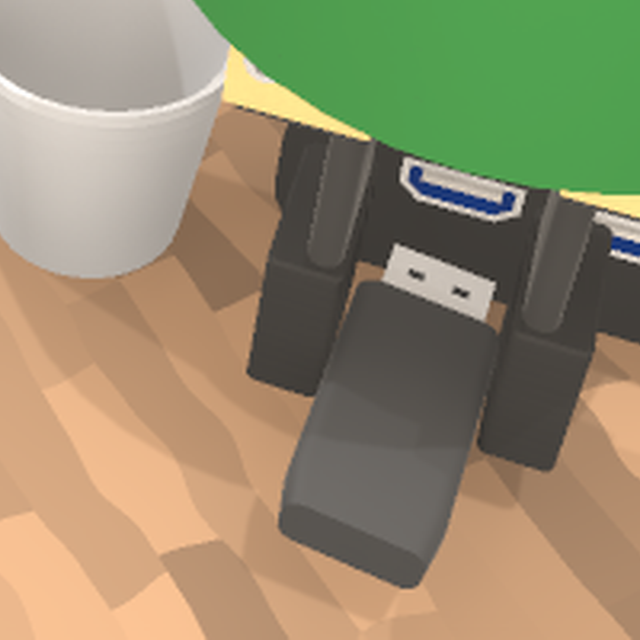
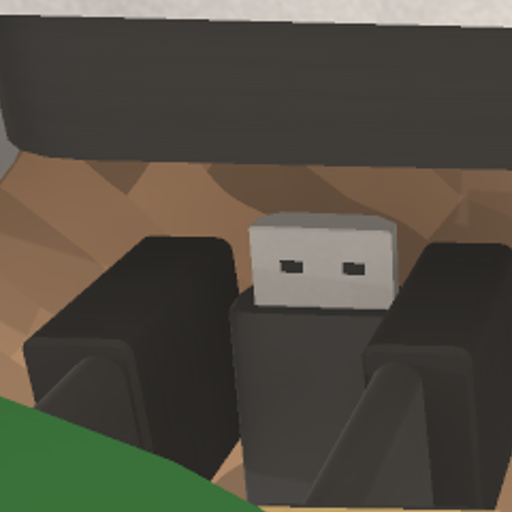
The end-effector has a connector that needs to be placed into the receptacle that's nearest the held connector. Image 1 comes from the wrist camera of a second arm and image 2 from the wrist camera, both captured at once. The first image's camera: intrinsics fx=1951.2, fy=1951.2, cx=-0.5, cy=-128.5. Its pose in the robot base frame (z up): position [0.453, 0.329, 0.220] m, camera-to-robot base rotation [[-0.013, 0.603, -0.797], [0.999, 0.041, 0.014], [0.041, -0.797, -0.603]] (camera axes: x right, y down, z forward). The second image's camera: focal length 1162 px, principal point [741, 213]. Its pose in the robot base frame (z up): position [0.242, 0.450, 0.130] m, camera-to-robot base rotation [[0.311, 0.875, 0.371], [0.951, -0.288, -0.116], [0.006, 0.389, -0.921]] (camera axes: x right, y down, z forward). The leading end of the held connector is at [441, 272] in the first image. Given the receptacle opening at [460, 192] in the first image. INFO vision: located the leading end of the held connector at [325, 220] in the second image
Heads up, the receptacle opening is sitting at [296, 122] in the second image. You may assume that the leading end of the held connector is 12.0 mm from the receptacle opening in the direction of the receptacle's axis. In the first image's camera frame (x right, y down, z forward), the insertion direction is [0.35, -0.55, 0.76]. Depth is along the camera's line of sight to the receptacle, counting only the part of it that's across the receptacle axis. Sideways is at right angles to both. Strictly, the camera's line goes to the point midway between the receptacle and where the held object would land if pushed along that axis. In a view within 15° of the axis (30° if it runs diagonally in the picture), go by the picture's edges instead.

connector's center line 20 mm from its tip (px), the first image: [406, 379]
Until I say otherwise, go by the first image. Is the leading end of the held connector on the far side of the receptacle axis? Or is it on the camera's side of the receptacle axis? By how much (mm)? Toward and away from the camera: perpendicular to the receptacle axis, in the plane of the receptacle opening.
4 mm to the far side
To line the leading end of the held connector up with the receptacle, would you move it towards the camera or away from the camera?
towards
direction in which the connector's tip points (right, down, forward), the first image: [0.40, -0.53, 0.75]
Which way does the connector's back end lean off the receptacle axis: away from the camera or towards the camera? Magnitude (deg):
1.0° towards
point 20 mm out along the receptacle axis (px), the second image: [320, 307]
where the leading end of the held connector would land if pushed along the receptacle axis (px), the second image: [312, 109]
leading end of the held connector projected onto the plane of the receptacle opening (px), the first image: [456, 212]
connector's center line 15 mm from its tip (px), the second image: [333, 349]
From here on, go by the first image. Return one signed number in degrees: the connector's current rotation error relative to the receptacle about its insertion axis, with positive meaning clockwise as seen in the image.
4.5
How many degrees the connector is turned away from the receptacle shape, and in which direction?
4.5° clockwise
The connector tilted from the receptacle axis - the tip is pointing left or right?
right
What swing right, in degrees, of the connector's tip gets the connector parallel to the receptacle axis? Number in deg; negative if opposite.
-3.0
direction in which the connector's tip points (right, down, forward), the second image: [0.08, -0.93, -0.37]
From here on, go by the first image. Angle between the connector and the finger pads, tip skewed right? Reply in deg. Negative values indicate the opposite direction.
+3.0
